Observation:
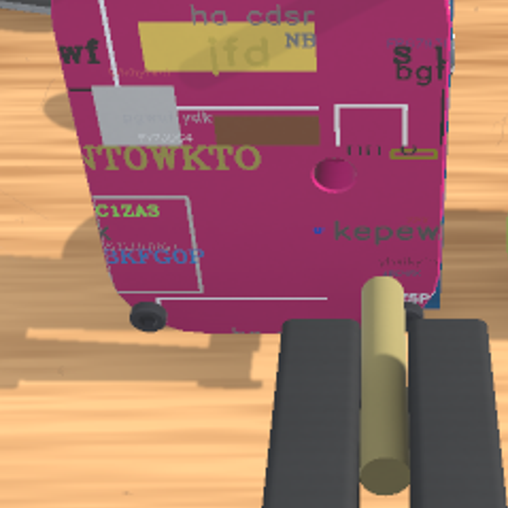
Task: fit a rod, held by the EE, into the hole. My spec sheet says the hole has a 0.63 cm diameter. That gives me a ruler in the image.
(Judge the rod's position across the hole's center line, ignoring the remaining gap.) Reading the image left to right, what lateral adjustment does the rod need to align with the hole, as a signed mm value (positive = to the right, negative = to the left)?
-7.2 mm
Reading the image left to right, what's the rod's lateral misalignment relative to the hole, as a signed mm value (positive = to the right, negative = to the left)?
+7.2 mm
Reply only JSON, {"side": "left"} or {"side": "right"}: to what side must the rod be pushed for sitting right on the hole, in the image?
{"side": "left"}
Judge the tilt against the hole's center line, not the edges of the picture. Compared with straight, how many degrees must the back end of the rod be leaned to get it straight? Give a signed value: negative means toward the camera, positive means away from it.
+12°
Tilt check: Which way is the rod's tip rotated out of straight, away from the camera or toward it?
The tip is rotated 12° away from the camera.
